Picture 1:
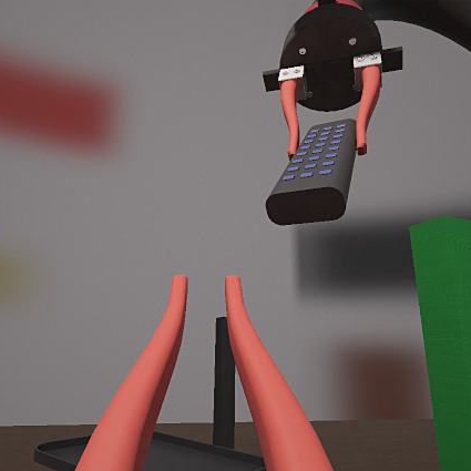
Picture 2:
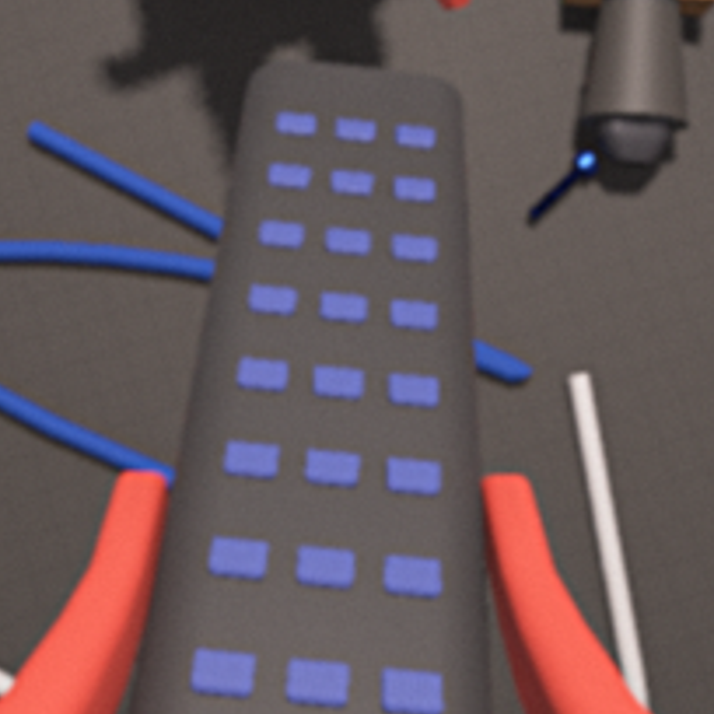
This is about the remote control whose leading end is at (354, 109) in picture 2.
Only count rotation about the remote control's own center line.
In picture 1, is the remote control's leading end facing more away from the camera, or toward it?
toward
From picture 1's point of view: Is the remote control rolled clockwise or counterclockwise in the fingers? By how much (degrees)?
counterclockwise, 4.8°
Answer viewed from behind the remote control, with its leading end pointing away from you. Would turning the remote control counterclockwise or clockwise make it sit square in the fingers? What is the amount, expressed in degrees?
counterclockwise, 4.8°
